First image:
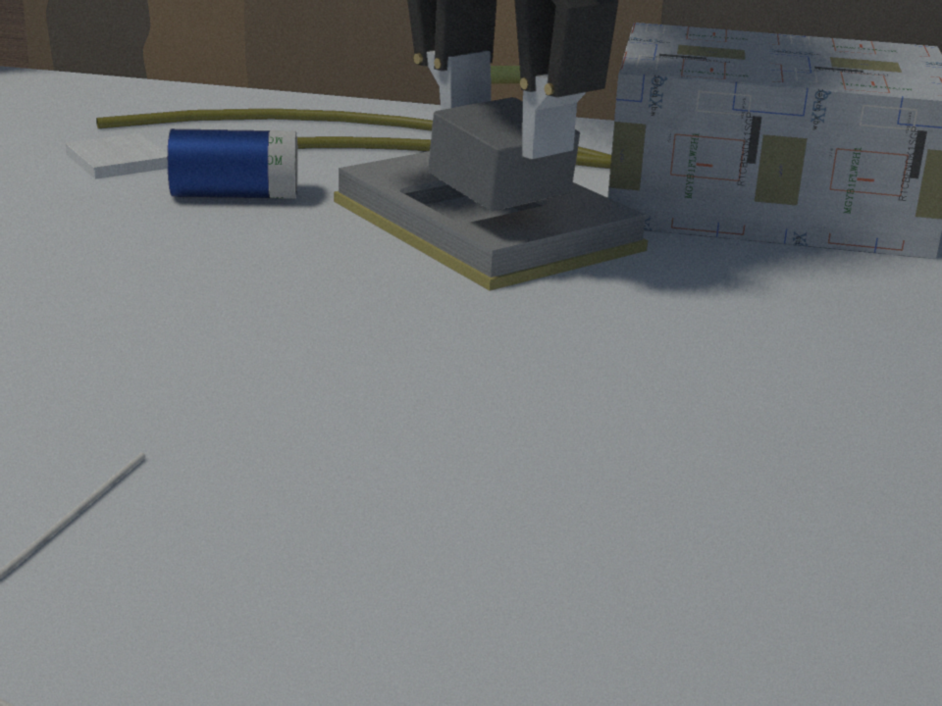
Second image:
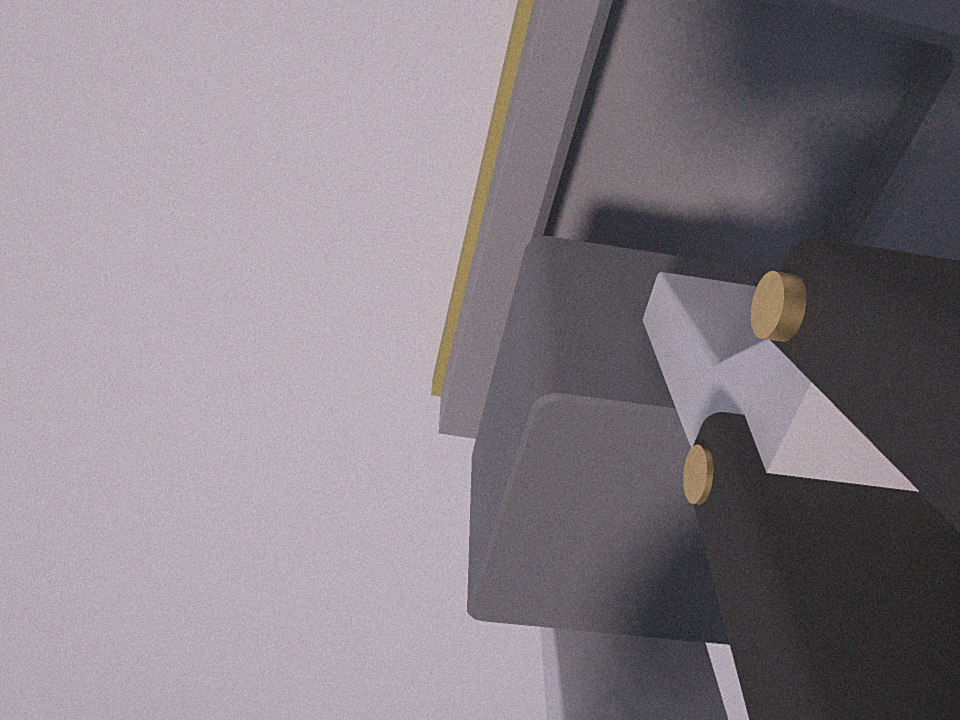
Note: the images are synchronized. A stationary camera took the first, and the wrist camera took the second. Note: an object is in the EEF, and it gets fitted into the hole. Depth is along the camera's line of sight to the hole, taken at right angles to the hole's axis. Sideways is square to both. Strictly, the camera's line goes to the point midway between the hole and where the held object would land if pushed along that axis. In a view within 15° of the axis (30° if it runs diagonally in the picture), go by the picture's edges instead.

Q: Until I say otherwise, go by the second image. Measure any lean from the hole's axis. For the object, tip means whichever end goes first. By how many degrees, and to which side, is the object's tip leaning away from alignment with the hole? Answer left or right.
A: 3 degrees, right

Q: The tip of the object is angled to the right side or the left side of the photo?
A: It is angled to the right side.

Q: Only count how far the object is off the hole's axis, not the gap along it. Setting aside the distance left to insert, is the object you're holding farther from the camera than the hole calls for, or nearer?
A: Farther

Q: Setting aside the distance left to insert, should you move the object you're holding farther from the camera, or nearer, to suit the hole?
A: Nearer

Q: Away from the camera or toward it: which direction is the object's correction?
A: Toward the camera.

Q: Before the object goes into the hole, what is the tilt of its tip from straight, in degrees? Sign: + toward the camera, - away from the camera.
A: +5°

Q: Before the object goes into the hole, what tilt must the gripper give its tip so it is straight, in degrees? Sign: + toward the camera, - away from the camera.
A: -5°

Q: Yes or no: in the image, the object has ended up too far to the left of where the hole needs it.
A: Yes

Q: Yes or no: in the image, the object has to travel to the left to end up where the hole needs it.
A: No

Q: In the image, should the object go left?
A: No

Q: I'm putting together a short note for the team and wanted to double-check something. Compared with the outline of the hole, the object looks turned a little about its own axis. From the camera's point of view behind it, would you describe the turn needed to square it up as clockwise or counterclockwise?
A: Clockwise

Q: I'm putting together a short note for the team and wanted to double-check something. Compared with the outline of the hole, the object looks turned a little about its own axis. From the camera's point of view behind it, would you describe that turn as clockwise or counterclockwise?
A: Counterclockwise
